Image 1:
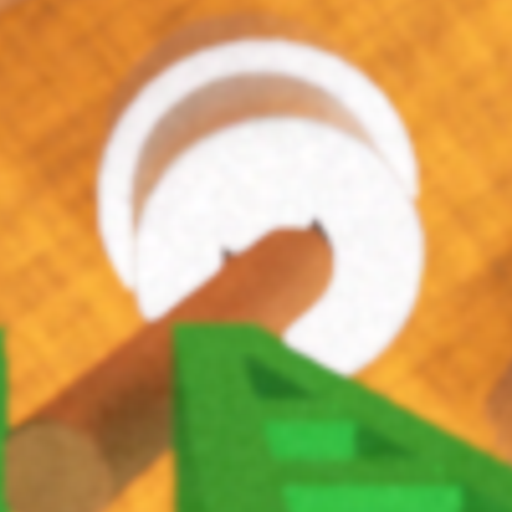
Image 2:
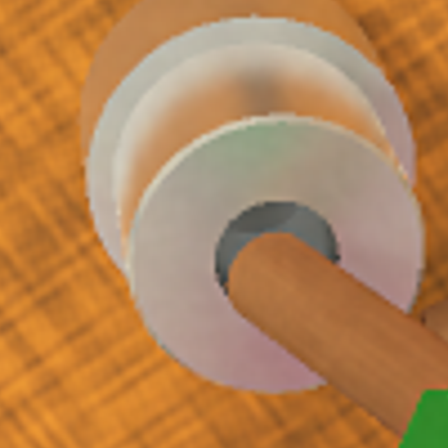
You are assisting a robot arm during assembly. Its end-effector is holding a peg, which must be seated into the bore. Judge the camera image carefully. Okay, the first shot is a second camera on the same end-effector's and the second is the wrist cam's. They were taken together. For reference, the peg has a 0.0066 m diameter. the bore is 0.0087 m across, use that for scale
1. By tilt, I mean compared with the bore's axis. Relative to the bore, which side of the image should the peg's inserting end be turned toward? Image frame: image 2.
Right
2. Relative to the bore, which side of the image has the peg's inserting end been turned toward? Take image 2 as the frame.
Left
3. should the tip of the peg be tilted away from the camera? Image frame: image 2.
yes
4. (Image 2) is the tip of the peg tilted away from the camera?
no
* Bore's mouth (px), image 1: [277, 259]
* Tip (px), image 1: [293, 266]
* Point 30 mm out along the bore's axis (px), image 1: [324, 406]
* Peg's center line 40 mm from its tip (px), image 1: [75, 455]
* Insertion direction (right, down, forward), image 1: [0.03, -0.32, 0.95]
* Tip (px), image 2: [267, 275]
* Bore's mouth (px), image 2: [277, 259]
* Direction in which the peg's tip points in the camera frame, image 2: [-0.38, -0.35, 0.86]
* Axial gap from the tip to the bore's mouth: 2.4 mm
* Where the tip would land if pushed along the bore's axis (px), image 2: [263, 262]
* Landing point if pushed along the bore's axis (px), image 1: [289, 256]
